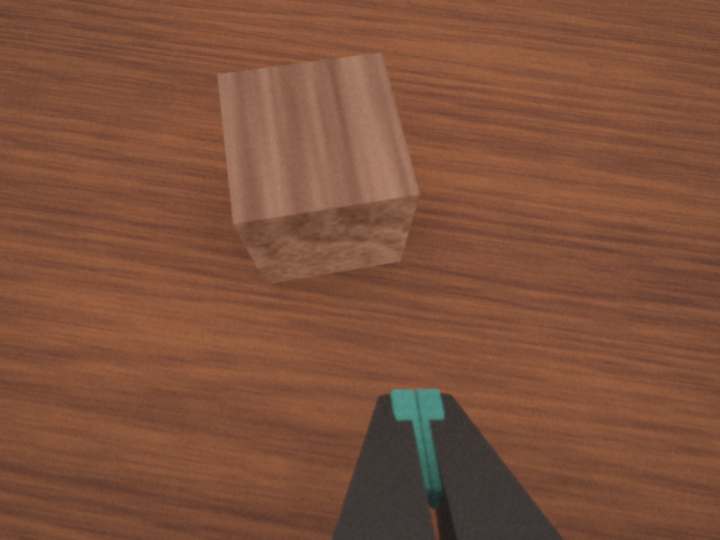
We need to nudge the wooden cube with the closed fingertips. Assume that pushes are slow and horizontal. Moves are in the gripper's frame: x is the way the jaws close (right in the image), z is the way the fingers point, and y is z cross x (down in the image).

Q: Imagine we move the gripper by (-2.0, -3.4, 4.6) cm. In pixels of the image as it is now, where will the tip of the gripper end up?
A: (335, 195)

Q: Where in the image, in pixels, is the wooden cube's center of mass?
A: (319, 178)

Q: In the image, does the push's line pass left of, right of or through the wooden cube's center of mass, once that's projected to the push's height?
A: Through it

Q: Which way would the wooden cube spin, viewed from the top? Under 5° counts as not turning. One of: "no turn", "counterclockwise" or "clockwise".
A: no turn

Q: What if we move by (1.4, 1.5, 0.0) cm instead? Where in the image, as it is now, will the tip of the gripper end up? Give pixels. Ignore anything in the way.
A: (460, 434)

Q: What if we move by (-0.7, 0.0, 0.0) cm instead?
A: (384, 399)
